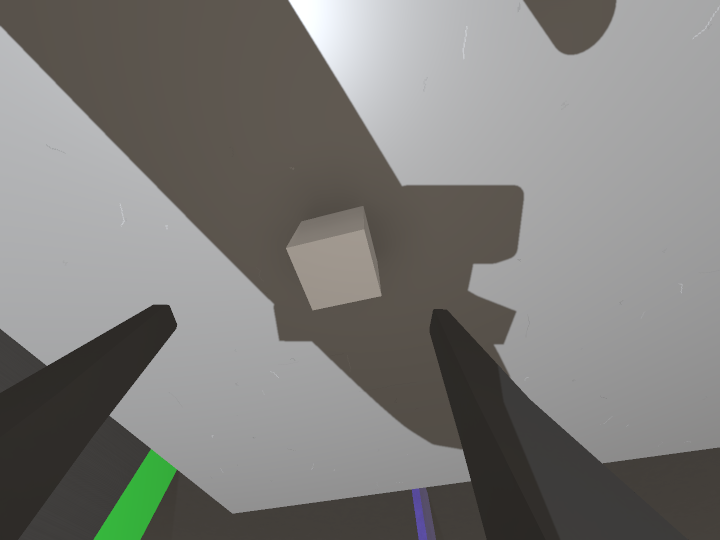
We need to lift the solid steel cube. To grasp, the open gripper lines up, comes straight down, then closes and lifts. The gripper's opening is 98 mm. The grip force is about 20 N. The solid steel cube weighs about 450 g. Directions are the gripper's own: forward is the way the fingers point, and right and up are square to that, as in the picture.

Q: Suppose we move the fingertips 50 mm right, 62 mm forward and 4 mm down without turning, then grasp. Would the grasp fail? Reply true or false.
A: true

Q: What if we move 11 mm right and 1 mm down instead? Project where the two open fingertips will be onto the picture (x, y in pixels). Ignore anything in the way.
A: (203, 316) and (459, 321)

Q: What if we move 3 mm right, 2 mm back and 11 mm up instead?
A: (168, 293) and (444, 298)

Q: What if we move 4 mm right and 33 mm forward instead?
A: (222, 271) and (423, 275)

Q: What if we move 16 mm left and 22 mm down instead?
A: (152, 356) and (385, 359)

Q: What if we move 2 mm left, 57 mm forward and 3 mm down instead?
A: (231, 254) and (403, 257)

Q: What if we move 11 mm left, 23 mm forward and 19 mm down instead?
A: (191, 315) and (392, 318)

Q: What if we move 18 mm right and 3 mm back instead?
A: (217, 320) and (480, 324)

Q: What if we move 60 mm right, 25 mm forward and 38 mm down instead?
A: (339, 343) and (522, 346)
